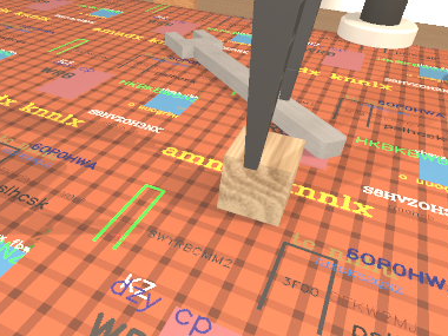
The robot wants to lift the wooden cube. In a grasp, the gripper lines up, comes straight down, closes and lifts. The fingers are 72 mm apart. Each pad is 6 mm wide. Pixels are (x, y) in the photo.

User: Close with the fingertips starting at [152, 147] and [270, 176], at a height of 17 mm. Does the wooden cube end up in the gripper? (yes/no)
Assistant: no
